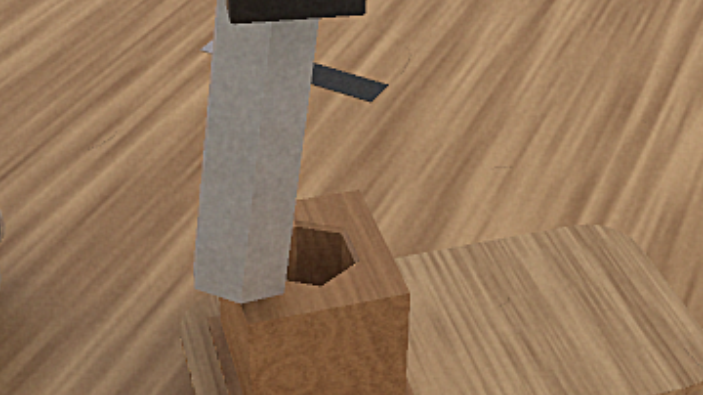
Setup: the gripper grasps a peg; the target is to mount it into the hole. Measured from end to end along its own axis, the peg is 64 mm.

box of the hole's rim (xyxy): [261, 223, 353, 282]
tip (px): (238, 278)

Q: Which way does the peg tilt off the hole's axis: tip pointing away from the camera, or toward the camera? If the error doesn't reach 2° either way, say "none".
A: toward

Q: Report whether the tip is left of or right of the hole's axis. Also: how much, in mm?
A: left, 10.2 mm
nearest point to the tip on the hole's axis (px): (307, 242)

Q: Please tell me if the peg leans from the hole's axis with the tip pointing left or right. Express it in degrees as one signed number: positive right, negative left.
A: -9
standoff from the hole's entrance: 1.9 mm
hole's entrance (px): (307, 252)

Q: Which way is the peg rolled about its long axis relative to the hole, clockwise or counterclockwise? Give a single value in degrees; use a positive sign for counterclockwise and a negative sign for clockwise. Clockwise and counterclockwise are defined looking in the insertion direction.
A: -10

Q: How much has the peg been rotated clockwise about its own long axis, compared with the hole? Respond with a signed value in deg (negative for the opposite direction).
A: 10
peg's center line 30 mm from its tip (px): (259, 78)

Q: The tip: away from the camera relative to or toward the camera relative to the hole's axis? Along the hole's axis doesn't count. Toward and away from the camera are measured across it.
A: toward
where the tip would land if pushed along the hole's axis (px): (239, 288)
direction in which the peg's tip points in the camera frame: [-0.17, 0.89, 0.43]
